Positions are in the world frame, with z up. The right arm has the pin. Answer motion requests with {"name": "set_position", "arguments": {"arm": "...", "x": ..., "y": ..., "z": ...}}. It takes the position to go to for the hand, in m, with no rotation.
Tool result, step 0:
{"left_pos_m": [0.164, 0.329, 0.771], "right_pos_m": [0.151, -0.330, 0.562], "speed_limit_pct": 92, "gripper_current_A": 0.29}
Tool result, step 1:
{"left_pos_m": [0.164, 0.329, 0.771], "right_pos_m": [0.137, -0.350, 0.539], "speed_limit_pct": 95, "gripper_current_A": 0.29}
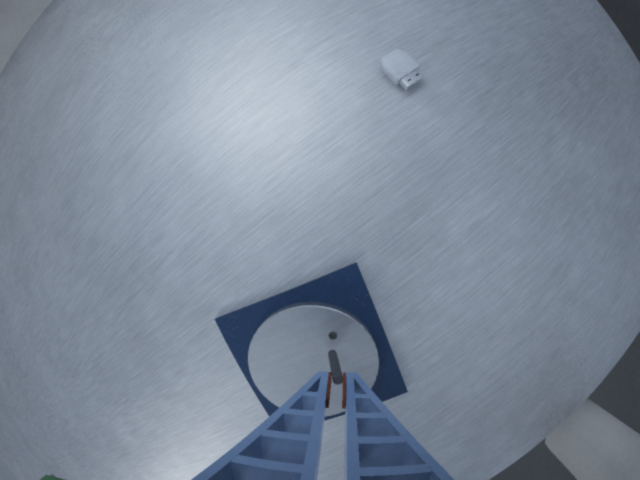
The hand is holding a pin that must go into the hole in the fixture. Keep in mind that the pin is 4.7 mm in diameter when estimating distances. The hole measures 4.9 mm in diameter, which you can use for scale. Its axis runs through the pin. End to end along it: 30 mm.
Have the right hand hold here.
{"name": "set_position", "arguments": {"arm": "right", "x": 0.137, "y": -0.350, "z": 0.539}}
